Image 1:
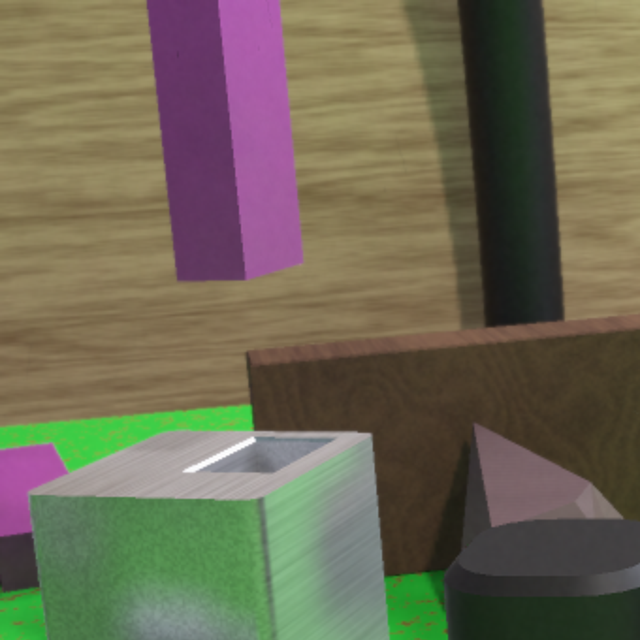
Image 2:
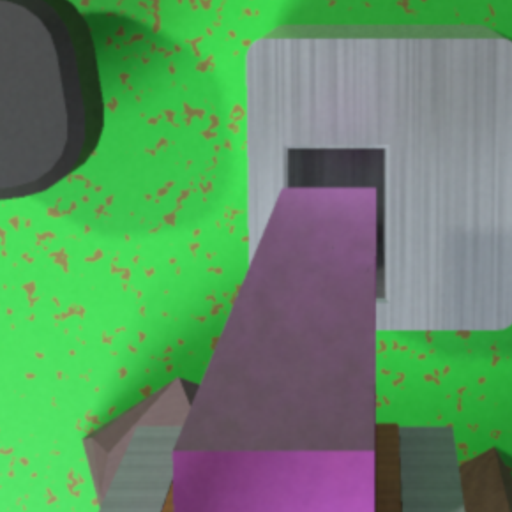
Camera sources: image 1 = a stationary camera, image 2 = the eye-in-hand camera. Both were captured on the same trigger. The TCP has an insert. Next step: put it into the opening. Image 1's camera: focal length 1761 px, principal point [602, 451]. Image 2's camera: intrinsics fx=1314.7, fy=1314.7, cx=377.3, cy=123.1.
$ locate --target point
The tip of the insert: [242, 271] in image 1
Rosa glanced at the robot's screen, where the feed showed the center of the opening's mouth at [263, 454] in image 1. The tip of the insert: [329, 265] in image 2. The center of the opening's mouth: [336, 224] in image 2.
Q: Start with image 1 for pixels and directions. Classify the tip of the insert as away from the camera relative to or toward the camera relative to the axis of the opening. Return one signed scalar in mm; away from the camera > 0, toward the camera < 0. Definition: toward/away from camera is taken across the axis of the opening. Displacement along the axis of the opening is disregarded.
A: -0.9
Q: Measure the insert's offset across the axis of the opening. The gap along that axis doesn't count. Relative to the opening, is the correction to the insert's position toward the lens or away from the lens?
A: Away from the lens
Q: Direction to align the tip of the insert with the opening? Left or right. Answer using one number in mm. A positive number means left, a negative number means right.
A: -0.5
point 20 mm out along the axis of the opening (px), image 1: [253, 362]
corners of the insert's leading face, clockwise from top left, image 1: [177, 281], [238, 264], [303, 262], [246, 280]
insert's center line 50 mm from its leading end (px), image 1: [217, 26]
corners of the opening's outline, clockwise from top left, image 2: [287, 148], [385, 148], [385, 298], [288, 298]
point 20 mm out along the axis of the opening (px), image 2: [333, 246]
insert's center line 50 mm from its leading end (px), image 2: [315, 356]
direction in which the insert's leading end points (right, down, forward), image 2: [0.00, -0.13, 0.99]
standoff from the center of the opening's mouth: 39.6 mm
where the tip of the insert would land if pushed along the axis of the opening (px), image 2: [336, 219]
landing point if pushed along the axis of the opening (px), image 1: [260, 455]
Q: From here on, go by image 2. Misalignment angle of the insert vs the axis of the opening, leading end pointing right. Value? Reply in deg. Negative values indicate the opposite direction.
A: 0
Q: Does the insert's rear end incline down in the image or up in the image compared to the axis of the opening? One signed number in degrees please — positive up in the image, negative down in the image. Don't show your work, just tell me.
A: 0
